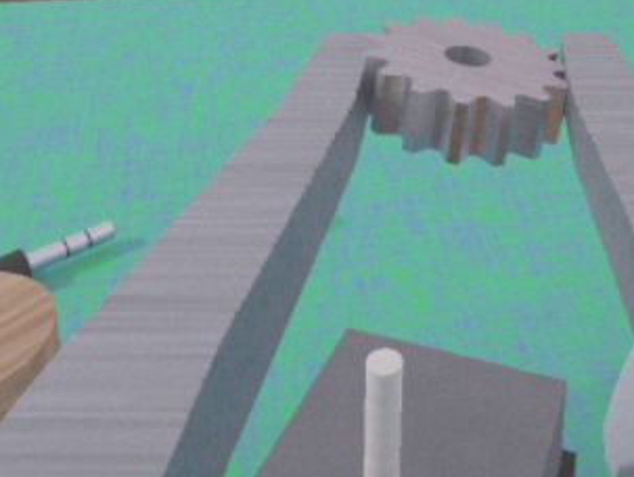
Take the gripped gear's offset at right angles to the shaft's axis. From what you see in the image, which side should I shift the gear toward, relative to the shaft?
The left

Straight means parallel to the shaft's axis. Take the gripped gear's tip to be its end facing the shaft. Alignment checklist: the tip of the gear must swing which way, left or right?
right

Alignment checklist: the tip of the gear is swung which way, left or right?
left

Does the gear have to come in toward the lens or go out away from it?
out

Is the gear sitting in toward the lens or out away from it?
in

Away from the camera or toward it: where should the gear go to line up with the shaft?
Away from it
